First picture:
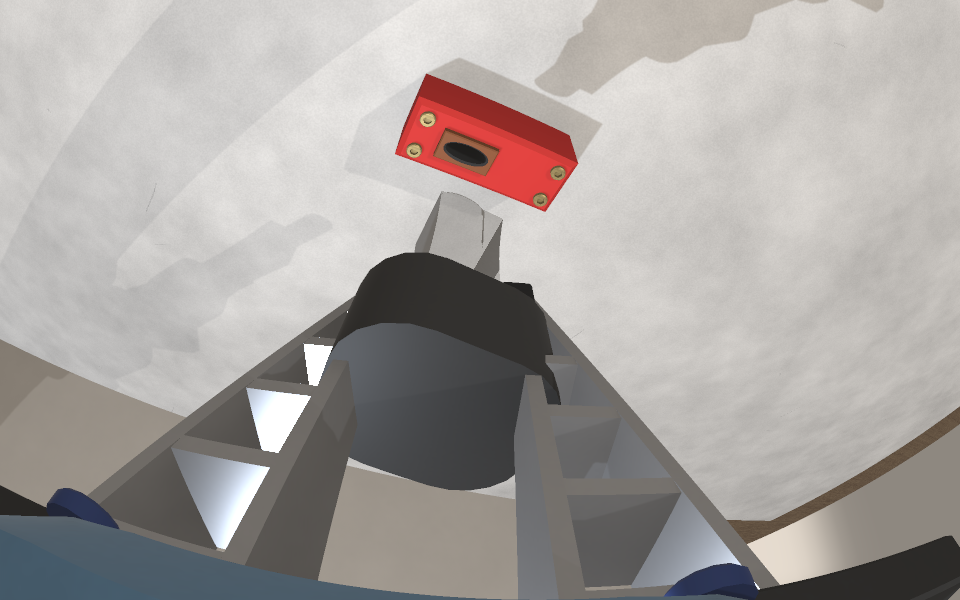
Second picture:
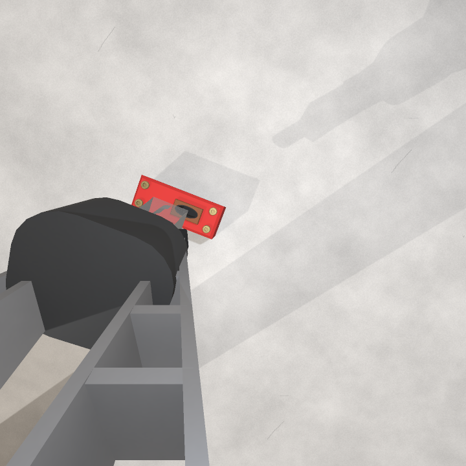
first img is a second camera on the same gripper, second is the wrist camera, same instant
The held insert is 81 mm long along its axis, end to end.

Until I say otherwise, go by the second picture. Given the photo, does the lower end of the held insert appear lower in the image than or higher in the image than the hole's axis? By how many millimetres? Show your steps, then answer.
Leading end at (174, 211), hole at (186, 211)
Gap along the axis ≈ 28.8 mm
Pushed straight in, it lands at (186, 211)
Its miss has a component of 0.2 px toward the top of the picture
Scale that way ≈ 1.53 px/mm
Offset = 0.2 / 1.53 = 0.1 mm
Final answer: Higher, 0.1 mm
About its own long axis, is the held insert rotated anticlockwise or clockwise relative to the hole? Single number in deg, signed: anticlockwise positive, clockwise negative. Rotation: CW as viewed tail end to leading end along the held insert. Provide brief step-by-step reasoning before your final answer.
Across its leading end, its midline runs from (163, 206) to (185, 215)
Matched to the hole, that would run from (163, 207) to (185, 215)
So it's rolled about 2° clockwise
Final answer: -2
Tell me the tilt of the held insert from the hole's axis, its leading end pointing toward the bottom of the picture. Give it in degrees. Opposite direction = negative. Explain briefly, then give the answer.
Leading end at (174, 211)
50 mm back along its center line: (140, 243)
If it were straight, that would be at (133, 211)
The difference has a component of 31.9 px toward the bottom of the picture
At about 2.98 px/mm, that's 31.9 / 2.98 = 10.7 mm
Its tail end leans asin(10.7 / 50) = 12° that way, so its leading end points toward the top of the picture
Final answer: -12
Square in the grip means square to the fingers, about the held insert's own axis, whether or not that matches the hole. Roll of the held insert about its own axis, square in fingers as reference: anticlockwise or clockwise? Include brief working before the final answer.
Across its leading end, its midline runs from (163, 206) to (185, 215)
Square in the fingers, that would run from (162, 211) to (186, 211)
So it's rolled about 23° clockwise
Final answer: Clockwise
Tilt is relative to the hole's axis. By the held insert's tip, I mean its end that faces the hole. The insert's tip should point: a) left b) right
b
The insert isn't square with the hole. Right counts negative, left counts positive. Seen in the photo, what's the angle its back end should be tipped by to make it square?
2°
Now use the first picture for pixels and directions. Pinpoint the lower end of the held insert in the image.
(462, 204)
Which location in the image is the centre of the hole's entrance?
(465, 154)
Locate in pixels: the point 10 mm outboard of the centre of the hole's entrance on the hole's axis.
(464, 169)
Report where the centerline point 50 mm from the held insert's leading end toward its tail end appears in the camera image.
(448, 303)
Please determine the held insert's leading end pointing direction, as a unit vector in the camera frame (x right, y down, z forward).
[0.02, -0.56, 0.83]
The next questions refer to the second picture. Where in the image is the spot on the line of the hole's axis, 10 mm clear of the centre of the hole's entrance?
(182, 211)
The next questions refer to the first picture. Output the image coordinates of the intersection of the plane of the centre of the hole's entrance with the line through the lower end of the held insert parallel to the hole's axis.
(465, 154)
